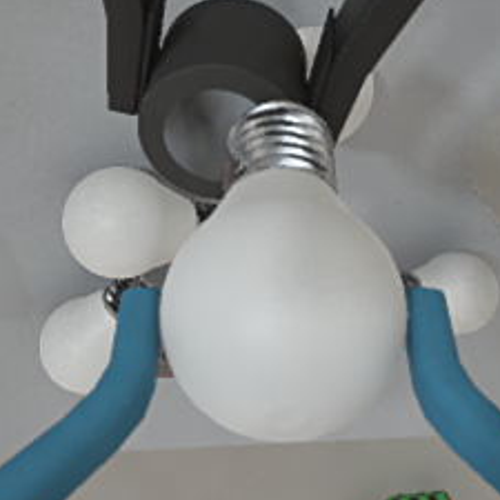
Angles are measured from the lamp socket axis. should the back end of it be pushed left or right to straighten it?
left

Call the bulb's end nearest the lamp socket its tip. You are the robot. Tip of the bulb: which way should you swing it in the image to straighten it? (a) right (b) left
a

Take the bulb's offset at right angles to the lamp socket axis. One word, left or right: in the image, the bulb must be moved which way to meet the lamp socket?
left

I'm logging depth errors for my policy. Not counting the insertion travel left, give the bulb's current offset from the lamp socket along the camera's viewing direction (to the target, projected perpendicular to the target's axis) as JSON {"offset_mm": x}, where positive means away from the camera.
{"offset_mm": -2.9}
